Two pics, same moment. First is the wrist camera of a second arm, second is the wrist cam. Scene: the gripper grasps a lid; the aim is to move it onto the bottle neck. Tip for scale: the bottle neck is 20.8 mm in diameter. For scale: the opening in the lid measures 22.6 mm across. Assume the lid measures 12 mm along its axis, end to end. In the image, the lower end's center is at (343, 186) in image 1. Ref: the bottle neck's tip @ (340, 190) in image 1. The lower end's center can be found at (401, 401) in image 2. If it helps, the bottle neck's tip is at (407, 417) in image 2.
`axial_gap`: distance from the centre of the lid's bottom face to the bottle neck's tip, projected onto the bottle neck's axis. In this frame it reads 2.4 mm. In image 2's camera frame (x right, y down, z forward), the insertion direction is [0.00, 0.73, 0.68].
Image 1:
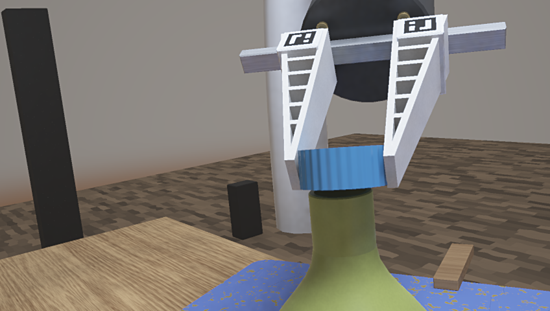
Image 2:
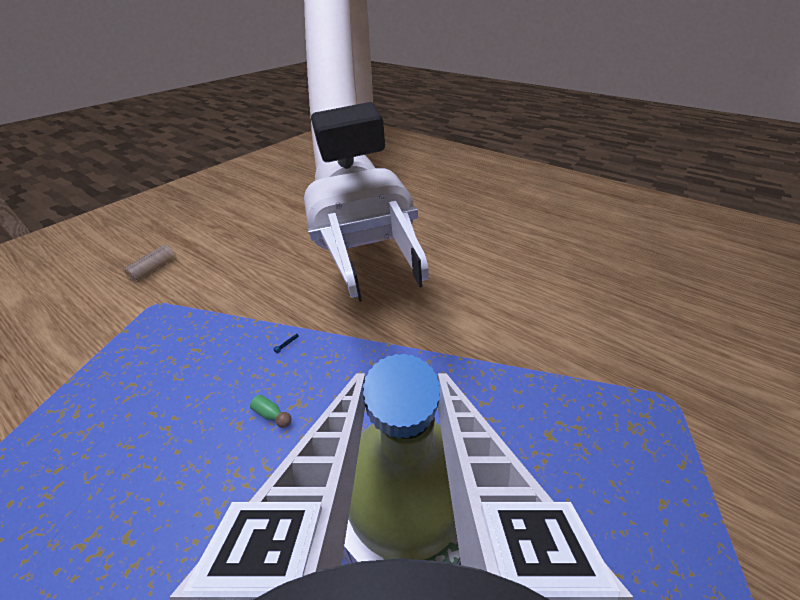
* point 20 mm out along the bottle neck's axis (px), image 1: (335, 129)
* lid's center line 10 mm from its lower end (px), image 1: (341, 154)
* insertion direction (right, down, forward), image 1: [0.09, 0.98, 0.16]
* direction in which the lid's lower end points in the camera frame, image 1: [0.06, 1.00, 0.00]
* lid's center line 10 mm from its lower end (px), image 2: (401, 390)
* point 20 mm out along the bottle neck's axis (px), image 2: (407, 386)
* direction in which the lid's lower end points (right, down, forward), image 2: [-0.02, 0.61, 0.79]
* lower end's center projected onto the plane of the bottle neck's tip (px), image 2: (401, 404)
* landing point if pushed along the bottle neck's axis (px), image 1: (344, 194)

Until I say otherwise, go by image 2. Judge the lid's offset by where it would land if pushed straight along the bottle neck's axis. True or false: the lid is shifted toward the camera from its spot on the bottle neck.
False

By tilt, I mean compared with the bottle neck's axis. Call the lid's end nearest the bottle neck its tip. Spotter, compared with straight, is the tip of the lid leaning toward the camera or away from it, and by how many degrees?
Away from the camera, 10°

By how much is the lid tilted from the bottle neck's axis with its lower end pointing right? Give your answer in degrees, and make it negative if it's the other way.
-1

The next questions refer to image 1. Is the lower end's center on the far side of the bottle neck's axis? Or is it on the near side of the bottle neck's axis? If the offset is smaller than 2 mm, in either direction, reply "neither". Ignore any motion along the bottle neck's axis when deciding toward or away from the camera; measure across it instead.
near side
